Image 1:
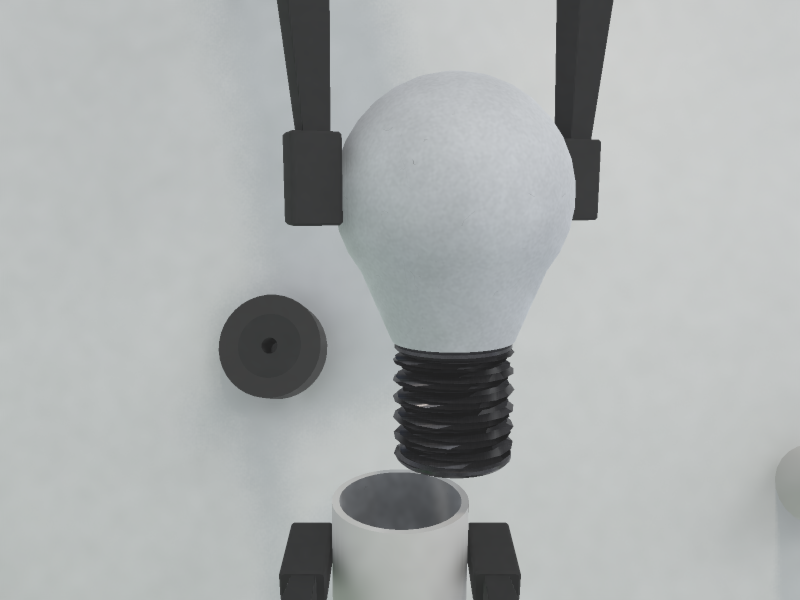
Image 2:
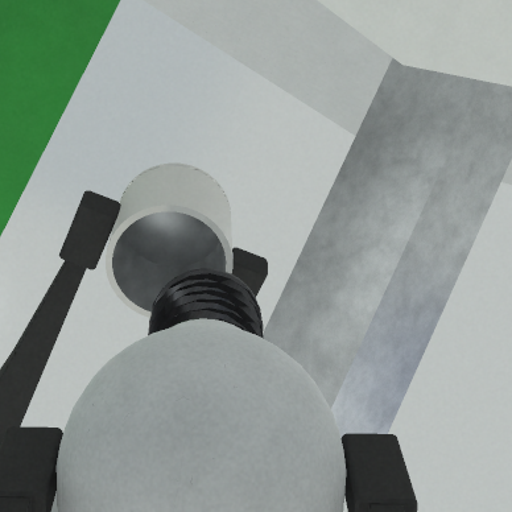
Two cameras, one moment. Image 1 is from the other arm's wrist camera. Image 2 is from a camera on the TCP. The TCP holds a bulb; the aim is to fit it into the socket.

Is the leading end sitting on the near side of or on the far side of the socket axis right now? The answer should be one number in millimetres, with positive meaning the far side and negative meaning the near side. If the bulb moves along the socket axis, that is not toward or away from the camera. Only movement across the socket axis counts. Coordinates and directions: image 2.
7.0

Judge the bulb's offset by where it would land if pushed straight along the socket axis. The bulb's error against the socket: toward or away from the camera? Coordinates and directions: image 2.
Away

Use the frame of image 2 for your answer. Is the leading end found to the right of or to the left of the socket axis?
right

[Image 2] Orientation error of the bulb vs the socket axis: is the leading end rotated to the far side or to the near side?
far side

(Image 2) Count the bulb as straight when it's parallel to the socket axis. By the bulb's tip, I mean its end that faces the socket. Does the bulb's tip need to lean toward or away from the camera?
It needs to lean toward the camera.
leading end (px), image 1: (453, 456)
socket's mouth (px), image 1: (400, 498)
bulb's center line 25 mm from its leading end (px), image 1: (452, 343)
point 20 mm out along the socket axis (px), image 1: (401, 414)
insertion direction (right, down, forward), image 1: [-0.01, 0.98, 0.18]
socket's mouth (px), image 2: (169, 264)
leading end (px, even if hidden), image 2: (206, 316)
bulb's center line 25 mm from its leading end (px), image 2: (204, 374)
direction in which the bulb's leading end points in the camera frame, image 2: [-0.01, -0.25, 0.97]
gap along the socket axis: 11.7 mm
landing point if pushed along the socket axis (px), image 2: (206, 292)
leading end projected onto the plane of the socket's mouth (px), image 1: (451, 506)
